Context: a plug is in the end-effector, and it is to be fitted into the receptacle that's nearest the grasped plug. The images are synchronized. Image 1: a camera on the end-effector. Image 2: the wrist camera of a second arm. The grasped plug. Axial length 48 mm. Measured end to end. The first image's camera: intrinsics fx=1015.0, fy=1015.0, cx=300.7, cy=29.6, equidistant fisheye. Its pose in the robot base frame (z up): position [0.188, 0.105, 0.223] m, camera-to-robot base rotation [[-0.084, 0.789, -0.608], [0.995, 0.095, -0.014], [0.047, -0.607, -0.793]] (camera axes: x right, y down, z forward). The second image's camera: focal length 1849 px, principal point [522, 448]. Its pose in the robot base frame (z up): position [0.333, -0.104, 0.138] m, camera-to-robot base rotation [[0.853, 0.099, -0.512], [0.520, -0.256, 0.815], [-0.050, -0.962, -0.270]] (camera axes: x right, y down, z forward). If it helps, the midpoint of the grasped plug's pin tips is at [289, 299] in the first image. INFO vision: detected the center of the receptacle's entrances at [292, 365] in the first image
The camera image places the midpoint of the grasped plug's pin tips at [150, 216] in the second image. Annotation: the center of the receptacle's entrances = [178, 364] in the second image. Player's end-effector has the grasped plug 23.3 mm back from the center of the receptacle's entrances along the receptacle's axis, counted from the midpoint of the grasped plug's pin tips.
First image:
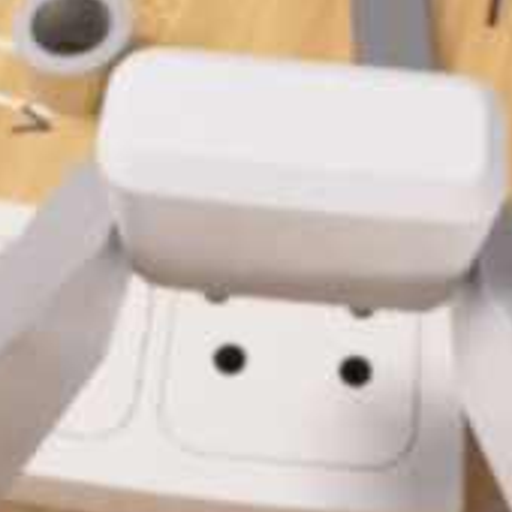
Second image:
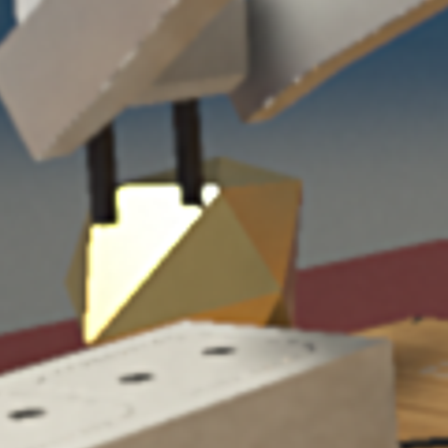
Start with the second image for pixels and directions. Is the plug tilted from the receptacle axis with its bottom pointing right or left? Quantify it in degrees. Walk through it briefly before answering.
Bottom at [150, 216]
10 mm back along its center line: [145, 150]
If it were straight, that would be at [143, 150]
The difference has a component of 2.3 px right
At about 6.77 px/mm, that's 2.3 / 6.77 = 0.3 mm
Its tail end leans asin(0.3 / 10) = 2° that way, so its bottom points left
Final answer: 2° left
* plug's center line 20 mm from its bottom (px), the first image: [295, 240]
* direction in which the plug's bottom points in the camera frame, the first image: [-0.04, 0.57, 0.82]
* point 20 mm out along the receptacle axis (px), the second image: [165, 236]
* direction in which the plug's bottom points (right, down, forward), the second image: [0.01, 0.96, 0.29]
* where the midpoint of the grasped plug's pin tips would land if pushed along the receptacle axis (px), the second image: [166, 365]
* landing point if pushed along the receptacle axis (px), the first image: [283, 356]
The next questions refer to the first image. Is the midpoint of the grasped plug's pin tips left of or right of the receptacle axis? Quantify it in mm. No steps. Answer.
1.5 mm left
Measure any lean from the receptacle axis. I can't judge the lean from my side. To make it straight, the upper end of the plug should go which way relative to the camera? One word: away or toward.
away
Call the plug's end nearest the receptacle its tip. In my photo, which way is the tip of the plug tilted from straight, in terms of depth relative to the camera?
Away from the camera
